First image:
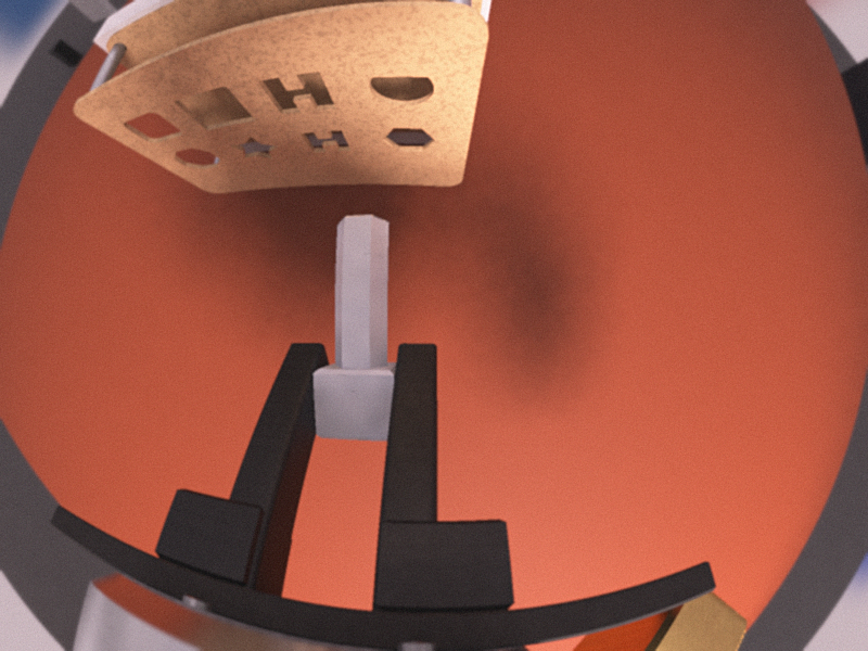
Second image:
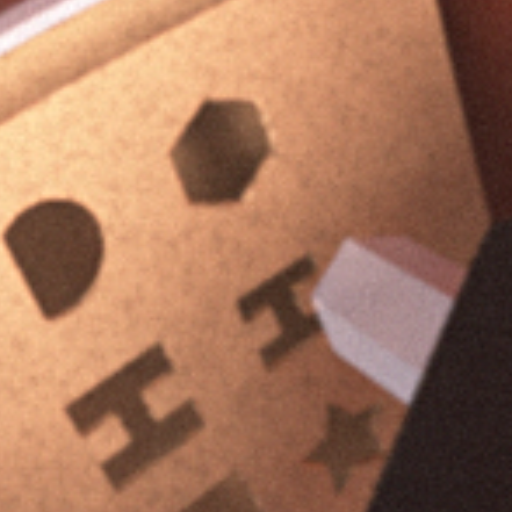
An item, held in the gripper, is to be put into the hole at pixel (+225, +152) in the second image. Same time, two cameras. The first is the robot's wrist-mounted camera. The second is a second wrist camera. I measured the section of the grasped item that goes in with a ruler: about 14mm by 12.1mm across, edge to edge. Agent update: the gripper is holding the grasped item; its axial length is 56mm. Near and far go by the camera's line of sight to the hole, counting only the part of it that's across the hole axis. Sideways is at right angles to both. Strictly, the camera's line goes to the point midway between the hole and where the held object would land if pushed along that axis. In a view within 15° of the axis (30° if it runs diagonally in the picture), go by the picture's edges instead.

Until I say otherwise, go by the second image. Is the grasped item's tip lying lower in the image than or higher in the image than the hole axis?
lower
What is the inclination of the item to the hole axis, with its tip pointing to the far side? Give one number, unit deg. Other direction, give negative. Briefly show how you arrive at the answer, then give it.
If it were straight, the item would be seen about 39° from end-on
It's seen about 36° from end-on
Its tail end leans 39 - 36 = 3° to the near side, so its tip points to the far side
Answer: 3
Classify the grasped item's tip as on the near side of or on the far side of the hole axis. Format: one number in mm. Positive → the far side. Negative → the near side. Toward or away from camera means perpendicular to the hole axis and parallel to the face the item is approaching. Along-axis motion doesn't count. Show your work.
The second image: tip at (365, 291), hole at (225, 152)
The first image: tip at (362, 221), hole at (409, 140)
Let g be the gap along the axis, d the offset away from the second image's camera, and s the offset downward in the second image
s ≈ 3.6 mm
In the second image it looks 20.6 mm out along the axis: 0.49 g + 0.87 d - 0.02 s = 20.6
In the first image it looks 22.5 mm out along the axis: 0.86 g + 0.3 d - 0.41 s = 22.5
Solving: g = 24.4 mm, d = 10.0 mm
Answer: 10.0
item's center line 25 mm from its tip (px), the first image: (360, 314)
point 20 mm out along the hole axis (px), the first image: (403, 205)
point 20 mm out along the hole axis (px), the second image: (301, 204)
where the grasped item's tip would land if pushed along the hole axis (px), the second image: (266, 219)
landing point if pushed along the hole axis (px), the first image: (372, 143)
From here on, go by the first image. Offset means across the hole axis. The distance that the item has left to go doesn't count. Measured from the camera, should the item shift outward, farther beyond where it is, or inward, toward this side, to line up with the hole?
Inward
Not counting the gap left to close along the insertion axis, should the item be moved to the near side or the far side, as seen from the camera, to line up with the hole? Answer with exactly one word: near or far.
near
